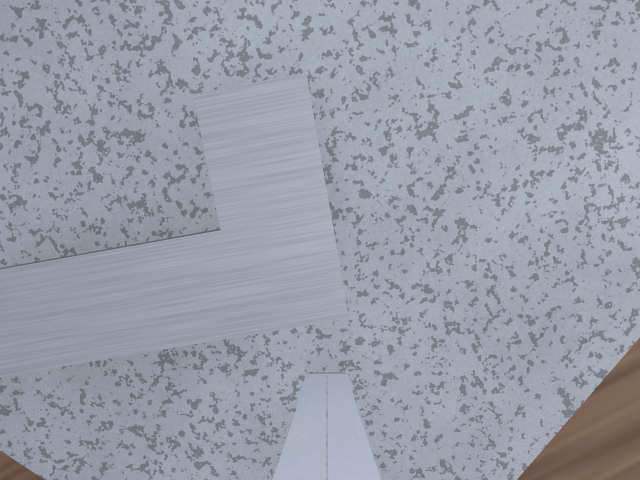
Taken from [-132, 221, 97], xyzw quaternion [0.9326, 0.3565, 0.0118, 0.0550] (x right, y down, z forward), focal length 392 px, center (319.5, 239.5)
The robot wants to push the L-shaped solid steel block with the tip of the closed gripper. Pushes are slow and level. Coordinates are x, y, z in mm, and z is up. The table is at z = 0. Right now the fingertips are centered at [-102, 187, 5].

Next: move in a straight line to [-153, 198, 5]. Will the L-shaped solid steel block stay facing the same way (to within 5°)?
No.

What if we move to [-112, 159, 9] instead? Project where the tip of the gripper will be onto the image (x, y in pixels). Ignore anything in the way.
[217, 441]
